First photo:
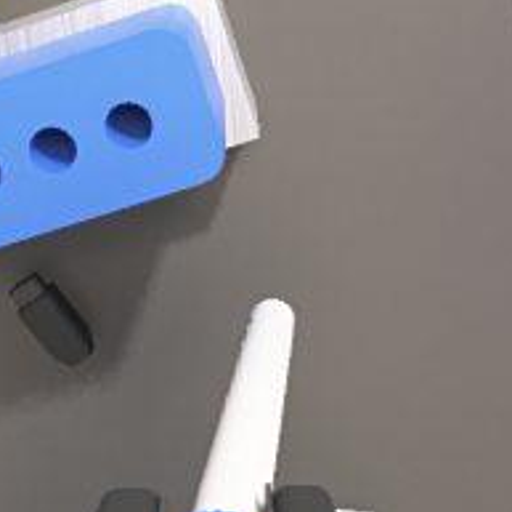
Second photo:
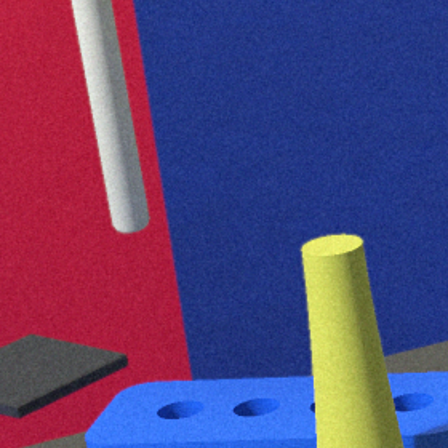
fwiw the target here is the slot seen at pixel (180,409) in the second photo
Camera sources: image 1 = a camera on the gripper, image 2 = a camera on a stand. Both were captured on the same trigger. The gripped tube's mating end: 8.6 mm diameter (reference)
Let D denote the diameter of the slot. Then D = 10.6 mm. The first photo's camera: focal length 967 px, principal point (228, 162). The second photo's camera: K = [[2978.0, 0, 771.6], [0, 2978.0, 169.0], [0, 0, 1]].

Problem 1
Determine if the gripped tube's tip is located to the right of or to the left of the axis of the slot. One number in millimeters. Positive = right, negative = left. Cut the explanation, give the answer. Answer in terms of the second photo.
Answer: -4.3
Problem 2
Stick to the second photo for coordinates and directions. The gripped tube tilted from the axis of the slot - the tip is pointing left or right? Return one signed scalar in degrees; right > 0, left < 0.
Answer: 1.0
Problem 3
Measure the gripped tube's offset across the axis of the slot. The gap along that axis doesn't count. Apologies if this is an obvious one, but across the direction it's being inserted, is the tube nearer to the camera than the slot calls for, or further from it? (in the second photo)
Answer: further
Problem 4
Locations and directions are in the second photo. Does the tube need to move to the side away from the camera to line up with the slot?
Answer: No
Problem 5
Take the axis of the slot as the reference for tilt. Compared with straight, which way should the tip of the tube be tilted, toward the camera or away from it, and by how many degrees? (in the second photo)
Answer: Toward the camera, 10.9°
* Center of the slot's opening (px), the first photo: (129, 125)
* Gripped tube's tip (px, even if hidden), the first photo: (272, 319)
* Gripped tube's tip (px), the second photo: (131, 224)
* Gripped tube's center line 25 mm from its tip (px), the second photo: (115, 131)
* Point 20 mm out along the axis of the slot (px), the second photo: (167, 327)
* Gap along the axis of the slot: 31.4 mm
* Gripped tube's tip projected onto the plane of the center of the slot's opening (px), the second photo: (151, 347)
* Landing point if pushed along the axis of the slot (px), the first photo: (267, 259)
